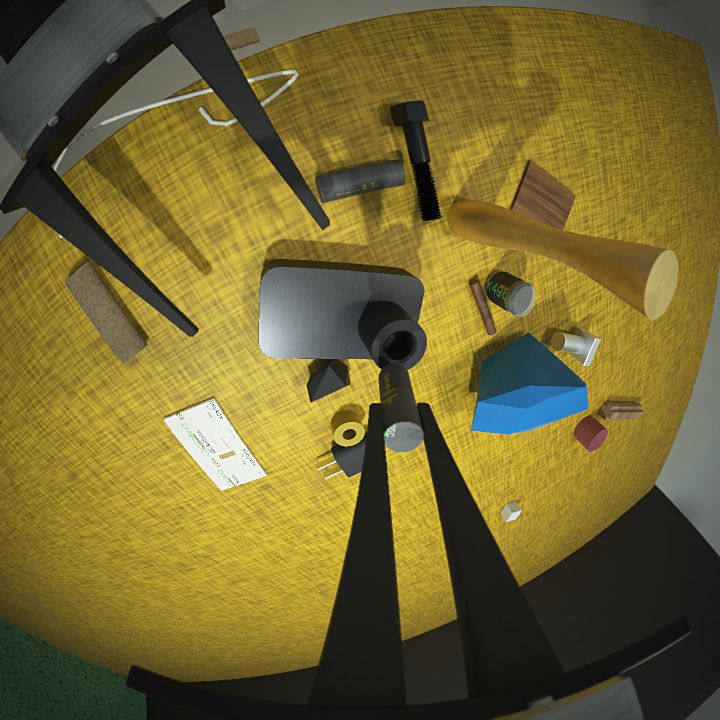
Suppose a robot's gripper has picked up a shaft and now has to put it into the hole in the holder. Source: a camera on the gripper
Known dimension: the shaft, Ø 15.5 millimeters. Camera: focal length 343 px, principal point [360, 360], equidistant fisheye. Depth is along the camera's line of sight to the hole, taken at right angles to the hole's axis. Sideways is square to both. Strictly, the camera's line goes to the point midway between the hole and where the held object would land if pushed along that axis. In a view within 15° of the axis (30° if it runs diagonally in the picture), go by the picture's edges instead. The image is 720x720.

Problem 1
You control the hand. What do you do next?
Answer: Swing the shaft's tail end 11° right and 9° farther from the camera, pivoting on its tip. Shift the shaft 11.3 mm right and 6.6 mm closer to the camera. Then push it straight in.
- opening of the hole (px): [400, 347]
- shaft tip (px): [393, 377]
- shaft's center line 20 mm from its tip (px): [397, 400]
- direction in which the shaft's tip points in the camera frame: [0.00, -0.46, 0.89]
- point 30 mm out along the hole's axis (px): [423, 377]
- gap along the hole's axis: 9.2 mm
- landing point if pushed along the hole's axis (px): [388, 368]
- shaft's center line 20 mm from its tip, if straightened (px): [407, 400]
